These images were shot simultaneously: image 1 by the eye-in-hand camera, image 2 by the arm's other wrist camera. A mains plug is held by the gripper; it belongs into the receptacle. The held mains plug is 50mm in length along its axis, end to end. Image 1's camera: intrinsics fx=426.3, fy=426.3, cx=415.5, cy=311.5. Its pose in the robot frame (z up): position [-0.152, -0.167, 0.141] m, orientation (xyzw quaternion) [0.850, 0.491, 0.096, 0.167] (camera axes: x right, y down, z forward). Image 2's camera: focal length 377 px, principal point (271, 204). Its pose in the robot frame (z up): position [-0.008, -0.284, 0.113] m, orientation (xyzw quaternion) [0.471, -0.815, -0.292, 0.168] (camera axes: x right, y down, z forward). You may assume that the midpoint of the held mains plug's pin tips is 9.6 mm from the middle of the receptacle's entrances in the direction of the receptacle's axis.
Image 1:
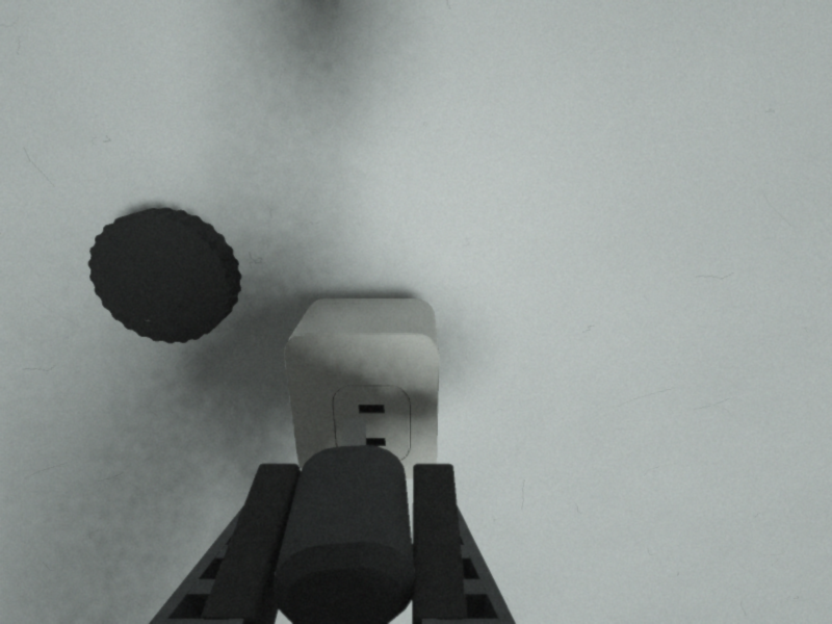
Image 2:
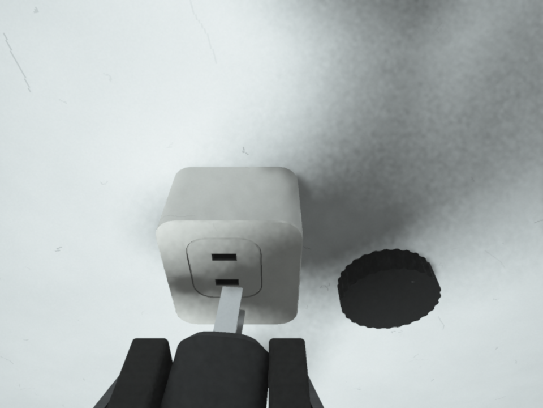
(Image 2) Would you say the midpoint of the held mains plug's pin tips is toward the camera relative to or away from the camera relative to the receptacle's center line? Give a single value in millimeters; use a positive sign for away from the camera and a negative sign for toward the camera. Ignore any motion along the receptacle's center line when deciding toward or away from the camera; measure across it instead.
2.5

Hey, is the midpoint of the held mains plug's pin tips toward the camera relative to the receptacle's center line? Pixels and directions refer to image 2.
No

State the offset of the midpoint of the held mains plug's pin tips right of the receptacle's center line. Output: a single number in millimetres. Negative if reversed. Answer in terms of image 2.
3.9

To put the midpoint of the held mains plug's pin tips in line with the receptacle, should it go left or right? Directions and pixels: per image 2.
Left

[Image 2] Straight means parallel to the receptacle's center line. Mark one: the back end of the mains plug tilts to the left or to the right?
left

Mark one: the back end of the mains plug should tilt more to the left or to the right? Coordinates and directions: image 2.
right

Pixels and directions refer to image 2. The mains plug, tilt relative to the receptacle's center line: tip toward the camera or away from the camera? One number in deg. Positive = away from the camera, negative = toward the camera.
-3.8

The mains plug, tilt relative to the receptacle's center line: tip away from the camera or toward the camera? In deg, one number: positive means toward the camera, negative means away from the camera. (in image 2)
3.8

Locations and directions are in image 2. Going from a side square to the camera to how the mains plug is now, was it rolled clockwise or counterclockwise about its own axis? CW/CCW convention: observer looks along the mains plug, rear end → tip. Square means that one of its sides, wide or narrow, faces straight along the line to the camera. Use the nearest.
Counterclockwise
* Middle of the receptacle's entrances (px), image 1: (372, 425)
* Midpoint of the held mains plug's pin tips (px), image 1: (356, 437)
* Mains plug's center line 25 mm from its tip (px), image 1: (352, 501)
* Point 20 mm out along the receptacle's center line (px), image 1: (365, 471)
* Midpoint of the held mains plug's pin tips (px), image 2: (234, 299)
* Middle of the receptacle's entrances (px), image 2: (225, 270)
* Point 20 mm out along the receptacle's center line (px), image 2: (219, 322)
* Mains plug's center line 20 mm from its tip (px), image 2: (223, 359)
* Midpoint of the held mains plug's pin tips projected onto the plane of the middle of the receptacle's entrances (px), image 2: (236, 275)
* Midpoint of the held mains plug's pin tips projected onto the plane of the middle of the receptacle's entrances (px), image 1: (360, 418)
